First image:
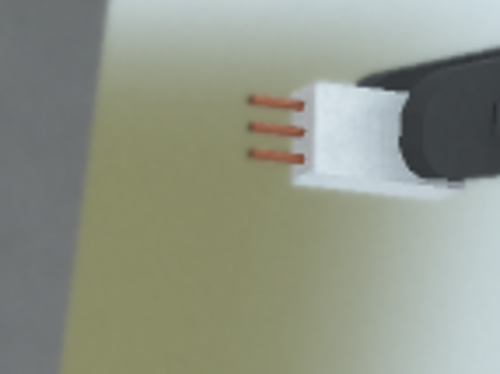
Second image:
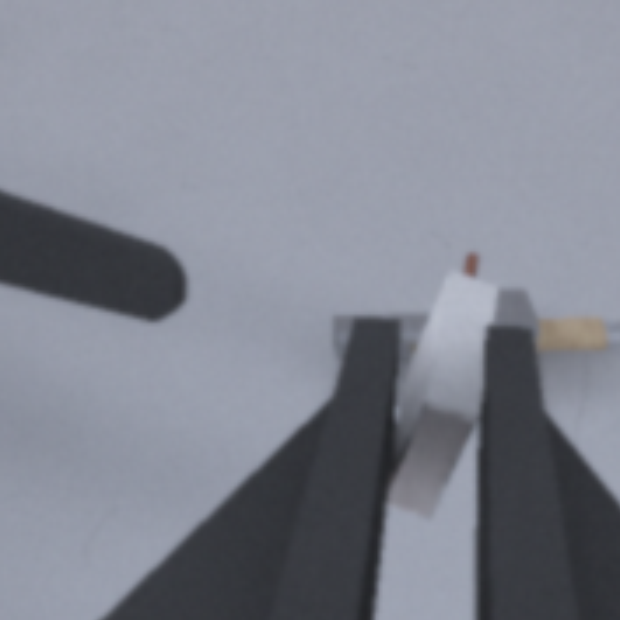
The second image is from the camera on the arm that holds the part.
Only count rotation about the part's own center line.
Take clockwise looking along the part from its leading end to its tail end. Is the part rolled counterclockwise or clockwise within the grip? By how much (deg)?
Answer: counterclockwise, 17°
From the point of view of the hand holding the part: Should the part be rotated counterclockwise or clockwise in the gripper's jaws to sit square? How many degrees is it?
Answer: counterclockwise, 17°
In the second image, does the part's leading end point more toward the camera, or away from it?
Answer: away
